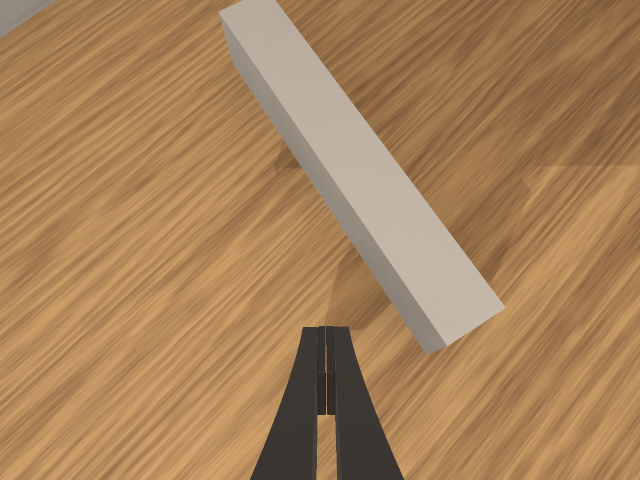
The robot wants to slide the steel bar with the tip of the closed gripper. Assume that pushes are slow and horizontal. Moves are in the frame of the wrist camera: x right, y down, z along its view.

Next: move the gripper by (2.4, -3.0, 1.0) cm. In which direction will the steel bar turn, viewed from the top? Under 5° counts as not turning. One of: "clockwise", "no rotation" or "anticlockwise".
anticlockwise

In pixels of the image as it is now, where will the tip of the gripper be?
(401, 241)

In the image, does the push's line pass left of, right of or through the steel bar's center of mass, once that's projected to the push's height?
Right of it
